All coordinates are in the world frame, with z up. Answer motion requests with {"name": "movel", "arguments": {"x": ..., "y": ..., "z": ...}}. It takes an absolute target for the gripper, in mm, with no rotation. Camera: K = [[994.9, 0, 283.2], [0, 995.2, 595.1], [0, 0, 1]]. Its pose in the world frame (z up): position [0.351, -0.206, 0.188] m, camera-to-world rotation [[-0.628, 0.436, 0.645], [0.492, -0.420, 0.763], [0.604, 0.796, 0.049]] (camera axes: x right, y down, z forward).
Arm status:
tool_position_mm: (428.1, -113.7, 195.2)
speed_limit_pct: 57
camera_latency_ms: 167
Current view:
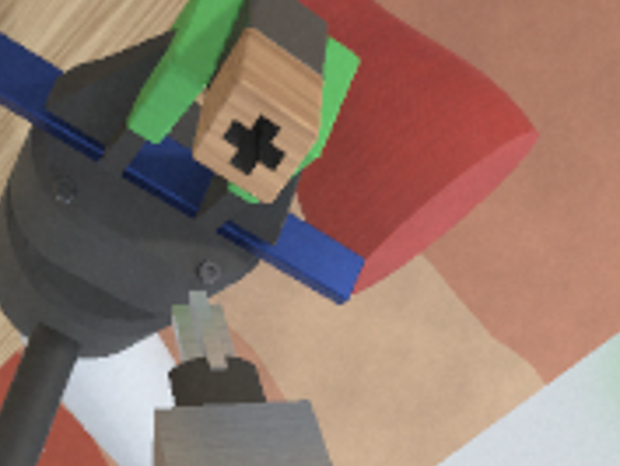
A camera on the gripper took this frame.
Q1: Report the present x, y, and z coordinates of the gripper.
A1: (428.1, -113.7, 195.2)
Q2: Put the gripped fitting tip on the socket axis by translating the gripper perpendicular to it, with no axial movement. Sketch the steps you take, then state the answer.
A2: Now at (428.1, -113.7, 195.2)
Move by (-23.2, -4.1, -5.9)
x: 428.1 - 23.2 = 404.9
y: -113.7 - 4.1 = -117.8
z: 195.2 - 5.9 = 189.3
Answer: {"name": "movel", "arguments": {"x": 404.9, "y": -117.8, "z": 189.3}}
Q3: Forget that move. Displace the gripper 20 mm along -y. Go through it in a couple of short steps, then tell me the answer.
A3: Now at (428.1, -113.7, 195.2)
Move by (0.0, -20.0, 0.0)
x: 428.1 + 0.0 = 428.1
y: -113.7 - 20.0 = -133.7
z: 195.2 + 0.0 = 195.2
Answer: {"name": "movel", "arguments": {"x": 428.1, "y": -133.7, "z": 195.2}}
